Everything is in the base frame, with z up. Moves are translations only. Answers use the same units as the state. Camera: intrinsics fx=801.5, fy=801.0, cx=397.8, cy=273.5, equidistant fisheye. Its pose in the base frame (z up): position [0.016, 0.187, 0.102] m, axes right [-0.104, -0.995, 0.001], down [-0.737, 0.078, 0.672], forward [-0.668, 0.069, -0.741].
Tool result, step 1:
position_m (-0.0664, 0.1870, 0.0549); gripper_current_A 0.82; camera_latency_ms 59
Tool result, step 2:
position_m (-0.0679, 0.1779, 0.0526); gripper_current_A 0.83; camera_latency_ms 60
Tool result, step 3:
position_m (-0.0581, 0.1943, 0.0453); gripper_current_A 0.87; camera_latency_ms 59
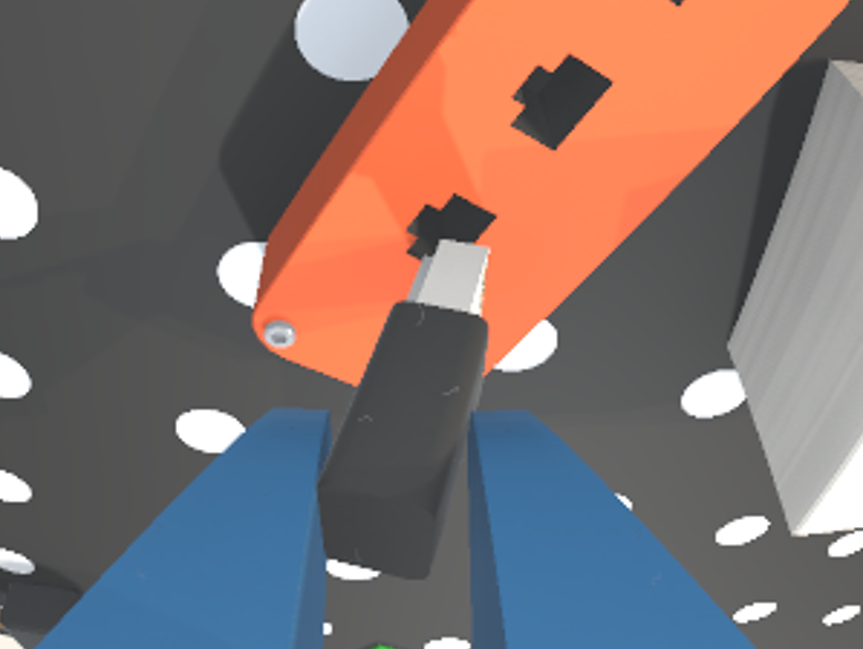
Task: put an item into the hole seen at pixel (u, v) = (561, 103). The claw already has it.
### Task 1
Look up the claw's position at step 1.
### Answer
(-0.0664, 0.1870, 0.0549)

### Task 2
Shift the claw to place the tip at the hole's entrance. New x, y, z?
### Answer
(-0.0335, 0.1805, 0.0423)
